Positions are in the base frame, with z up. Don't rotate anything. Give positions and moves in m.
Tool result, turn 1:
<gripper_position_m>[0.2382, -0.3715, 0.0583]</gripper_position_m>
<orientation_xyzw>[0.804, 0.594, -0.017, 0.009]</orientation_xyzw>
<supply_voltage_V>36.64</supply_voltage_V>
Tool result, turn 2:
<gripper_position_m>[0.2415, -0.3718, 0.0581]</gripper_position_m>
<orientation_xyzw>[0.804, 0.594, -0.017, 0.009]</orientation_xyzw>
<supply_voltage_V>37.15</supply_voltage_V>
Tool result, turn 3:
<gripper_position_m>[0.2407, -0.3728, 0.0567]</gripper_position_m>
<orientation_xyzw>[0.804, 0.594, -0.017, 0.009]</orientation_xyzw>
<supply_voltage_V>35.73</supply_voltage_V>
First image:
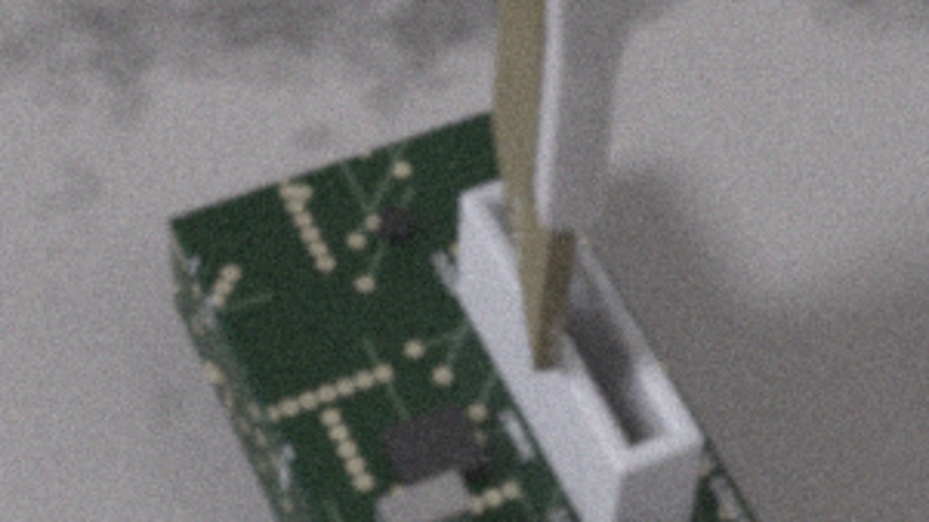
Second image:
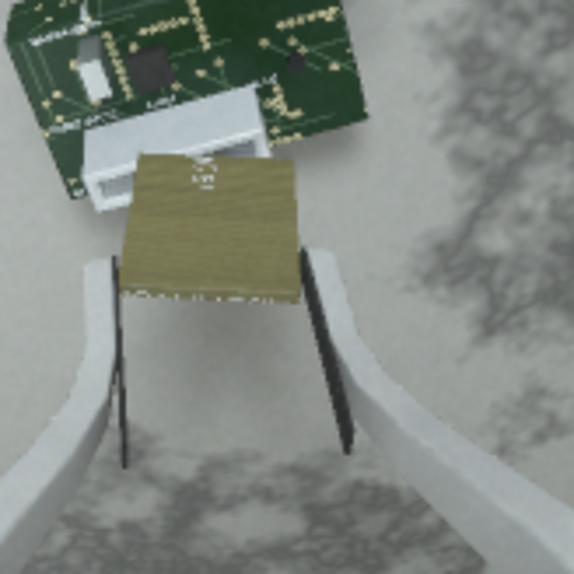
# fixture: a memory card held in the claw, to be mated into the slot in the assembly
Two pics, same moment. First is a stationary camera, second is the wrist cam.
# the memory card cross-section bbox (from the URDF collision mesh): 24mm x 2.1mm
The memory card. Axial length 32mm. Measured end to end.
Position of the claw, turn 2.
[0.2415, -0.3718, 0.0581]

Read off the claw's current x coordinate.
0.2407

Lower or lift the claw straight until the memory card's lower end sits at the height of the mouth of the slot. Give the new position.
[0.2407, -0.3728, 0.0543]
